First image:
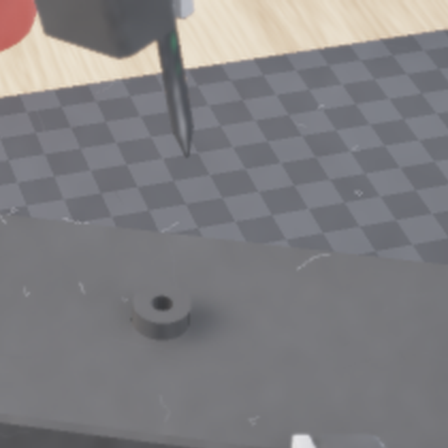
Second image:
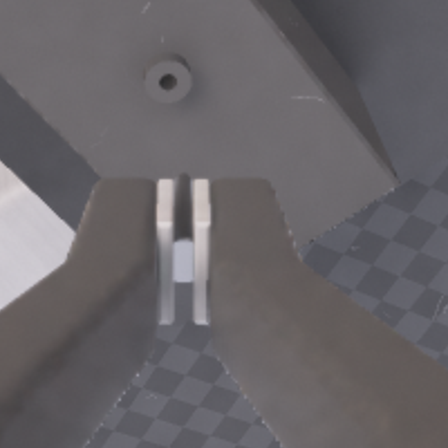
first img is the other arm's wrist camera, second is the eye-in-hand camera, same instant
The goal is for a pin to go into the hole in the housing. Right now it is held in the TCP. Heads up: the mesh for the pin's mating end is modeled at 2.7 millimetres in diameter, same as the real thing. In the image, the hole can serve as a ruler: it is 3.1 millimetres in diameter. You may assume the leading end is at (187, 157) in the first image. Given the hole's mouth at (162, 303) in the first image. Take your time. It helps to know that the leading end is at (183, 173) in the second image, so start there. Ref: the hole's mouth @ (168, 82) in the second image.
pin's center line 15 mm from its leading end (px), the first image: (168, 43)
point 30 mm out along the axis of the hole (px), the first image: (176, 115)
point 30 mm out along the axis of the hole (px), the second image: (186, 179)
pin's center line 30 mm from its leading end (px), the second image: (183, 256)
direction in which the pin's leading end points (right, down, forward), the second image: [0.00, -0.42, 0.91]
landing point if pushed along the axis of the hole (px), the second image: (168, 93)
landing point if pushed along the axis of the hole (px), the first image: (173, 310)
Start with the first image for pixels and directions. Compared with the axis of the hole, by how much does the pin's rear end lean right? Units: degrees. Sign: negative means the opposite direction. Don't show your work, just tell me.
-12.6
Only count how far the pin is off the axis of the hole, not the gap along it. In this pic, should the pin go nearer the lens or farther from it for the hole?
Farther
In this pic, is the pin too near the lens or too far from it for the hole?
Too near
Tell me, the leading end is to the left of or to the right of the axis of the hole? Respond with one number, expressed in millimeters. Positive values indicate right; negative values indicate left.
1.7
